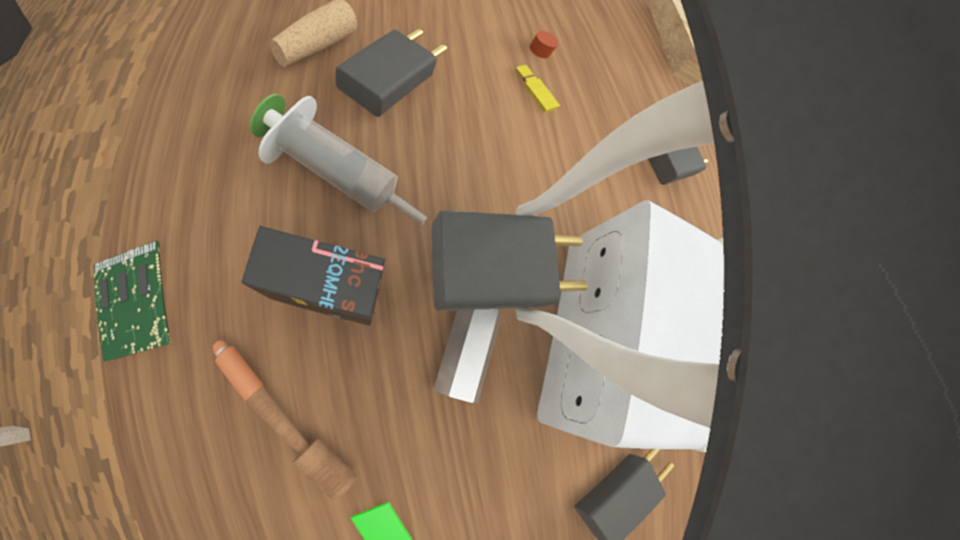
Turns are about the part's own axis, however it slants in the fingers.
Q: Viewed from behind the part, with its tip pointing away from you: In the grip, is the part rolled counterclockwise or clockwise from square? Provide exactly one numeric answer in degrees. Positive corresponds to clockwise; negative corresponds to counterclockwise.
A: -11
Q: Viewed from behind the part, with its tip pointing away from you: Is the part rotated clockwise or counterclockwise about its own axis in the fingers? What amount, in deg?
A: Counterclockwise, 11°
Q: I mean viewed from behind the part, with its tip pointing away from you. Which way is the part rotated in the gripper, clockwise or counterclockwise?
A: Counterclockwise
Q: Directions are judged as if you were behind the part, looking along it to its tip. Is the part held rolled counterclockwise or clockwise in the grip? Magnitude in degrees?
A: Counterclockwise, 11°
